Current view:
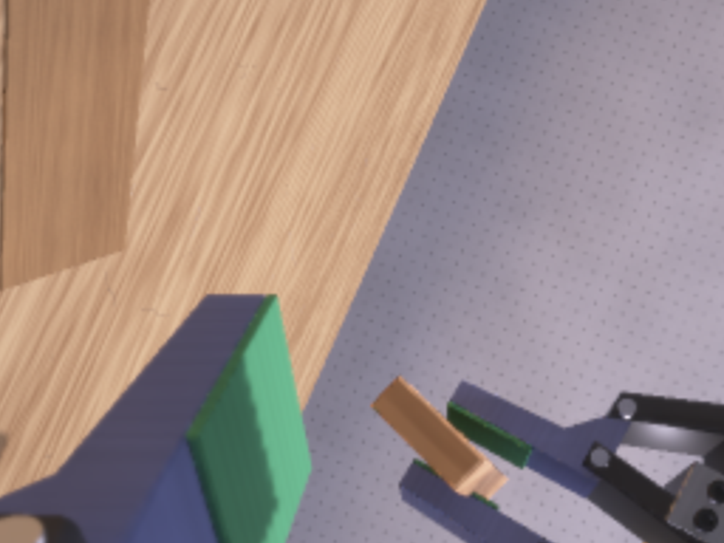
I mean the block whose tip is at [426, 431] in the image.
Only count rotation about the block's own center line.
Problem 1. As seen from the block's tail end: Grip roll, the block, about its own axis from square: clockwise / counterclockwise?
Counterclockwise
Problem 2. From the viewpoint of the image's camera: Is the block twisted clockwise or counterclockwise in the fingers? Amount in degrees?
16° clockwise
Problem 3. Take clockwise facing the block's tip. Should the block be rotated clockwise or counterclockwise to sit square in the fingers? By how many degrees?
16° counterclockwise
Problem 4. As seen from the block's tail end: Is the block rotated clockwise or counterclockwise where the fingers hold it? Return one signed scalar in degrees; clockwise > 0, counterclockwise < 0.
-16
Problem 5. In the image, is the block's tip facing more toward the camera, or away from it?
Toward
